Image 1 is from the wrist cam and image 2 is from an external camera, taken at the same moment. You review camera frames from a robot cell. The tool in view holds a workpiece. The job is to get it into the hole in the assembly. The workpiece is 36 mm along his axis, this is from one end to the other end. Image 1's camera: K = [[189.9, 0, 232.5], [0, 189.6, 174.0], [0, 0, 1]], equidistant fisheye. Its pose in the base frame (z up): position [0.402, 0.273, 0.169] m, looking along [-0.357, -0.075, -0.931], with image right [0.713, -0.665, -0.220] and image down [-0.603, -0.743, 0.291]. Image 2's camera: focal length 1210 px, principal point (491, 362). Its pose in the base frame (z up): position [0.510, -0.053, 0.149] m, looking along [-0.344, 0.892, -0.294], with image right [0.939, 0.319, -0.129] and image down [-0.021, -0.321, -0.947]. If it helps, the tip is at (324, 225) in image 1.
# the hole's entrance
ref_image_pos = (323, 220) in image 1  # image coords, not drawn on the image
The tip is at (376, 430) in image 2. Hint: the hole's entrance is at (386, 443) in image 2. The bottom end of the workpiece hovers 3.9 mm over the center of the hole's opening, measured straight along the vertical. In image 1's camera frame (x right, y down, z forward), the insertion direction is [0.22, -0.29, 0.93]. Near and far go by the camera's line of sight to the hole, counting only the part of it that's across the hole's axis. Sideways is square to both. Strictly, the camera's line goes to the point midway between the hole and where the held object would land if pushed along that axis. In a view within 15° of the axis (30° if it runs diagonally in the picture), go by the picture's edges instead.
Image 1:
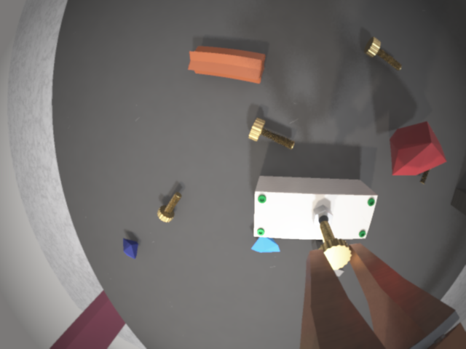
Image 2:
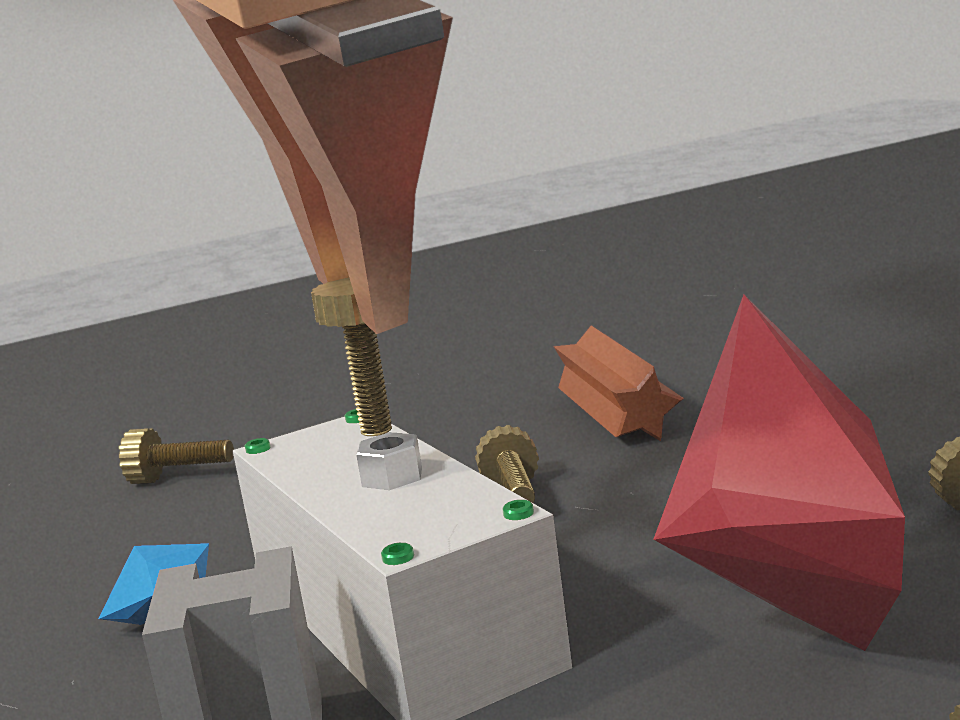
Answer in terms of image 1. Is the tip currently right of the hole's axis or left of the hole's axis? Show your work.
Tip at (324, 225), hole at (323, 220)
Gap along the axis ≈ 3.9 mm
Pushed straight in, it lands at (323, 222)
Its miss has a component of 1.3 px left
Scale that way ≈ 1.34 px/mm
Offset = 1.3 / 1.34 = 1.0 mm
Answer: left

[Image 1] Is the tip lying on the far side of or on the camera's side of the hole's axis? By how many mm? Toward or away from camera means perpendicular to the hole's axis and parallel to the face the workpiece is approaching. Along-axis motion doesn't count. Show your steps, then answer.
Image 1: tip at (324, 225), hole at (323, 220)
Image 2: tip at (376, 430), hole at (386, 443)
Let g be the gap along the axis, d the offset away from image 1's camera, and s the offset to the right in image 1
s ≈ -1.0 mm
In image 1 it looks 3.7 mm out along the axis: 0.55 g + 0.83 d = 3.7
In image 2 it looks 3.4 mm out along the axis: 0.94 g - 0.26 d - 0.22 s = 3.4
Solving: g = 3.9 mm, d = 1.9 mm
Answer: far side, 1.9 mm

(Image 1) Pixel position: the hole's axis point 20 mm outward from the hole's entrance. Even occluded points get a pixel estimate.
(329, 235)

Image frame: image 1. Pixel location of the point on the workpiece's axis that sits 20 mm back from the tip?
(329, 241)

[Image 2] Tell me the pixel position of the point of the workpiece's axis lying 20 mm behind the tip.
(363, 352)

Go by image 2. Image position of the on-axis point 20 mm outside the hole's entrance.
(373, 365)

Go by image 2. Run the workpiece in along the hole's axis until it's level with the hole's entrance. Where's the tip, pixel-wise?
(379, 445)
